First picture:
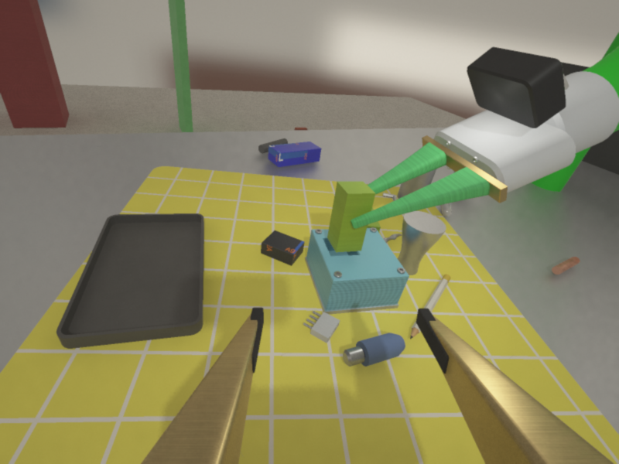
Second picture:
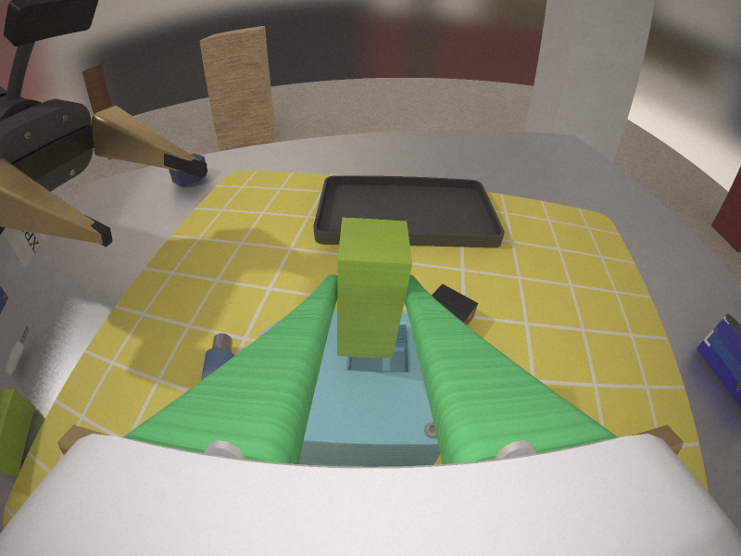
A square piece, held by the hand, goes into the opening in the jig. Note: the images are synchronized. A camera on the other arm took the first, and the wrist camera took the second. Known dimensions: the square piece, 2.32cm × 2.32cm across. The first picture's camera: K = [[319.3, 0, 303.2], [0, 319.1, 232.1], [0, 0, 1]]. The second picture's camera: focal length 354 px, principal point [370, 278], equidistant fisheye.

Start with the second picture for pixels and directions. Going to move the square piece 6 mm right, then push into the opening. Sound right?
No. Tilt the square piece's tail end 4° left, pivoting on its tip. Then make that move, and slide it straight in.
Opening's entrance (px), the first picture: [340, 245]
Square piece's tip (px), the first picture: [343, 243]
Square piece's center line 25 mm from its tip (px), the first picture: [349, 218]
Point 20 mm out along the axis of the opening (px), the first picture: [345, 227]
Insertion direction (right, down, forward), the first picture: [-0.13, 0.82, 0.56]
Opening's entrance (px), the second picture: [379, 345]
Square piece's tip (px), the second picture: [365, 335]
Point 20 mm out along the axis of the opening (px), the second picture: [380, 317]
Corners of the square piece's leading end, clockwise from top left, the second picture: [340, 313], [390, 316], [392, 358], [337, 355]
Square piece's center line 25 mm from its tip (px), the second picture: [369, 297]
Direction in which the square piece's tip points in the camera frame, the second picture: [-0.07, 0.71, 0.70]
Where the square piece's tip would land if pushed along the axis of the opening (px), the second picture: [365, 344]
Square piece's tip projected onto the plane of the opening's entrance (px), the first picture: [342, 250]
